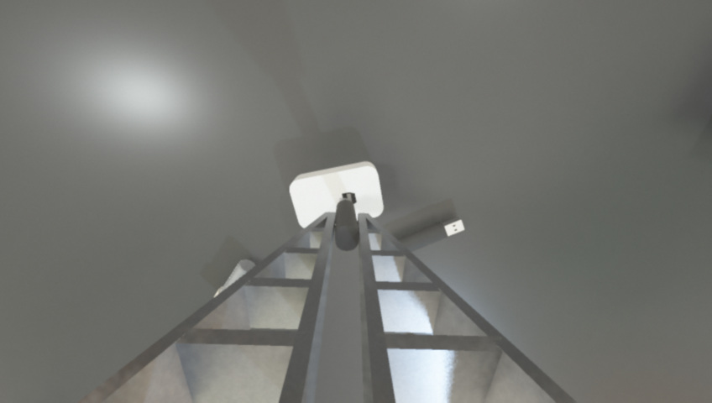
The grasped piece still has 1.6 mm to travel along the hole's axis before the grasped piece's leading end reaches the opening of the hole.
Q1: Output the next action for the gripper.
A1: Tilt the grasped piece's tail end 5° away from the camera, pivoting on its leading end. Roll it 13° counterclockwise, as seen from its tail end. Move the grasped piece 2.7 mm right and 2.9 mm towards the camera. Then guide it straight in.
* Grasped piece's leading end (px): (344, 204)
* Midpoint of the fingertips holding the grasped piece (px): (346, 216)
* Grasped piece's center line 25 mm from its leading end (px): (345, 217)
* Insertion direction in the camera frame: [-0.01, -0.34, 0.94]
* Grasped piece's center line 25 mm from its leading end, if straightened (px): (344, 220)
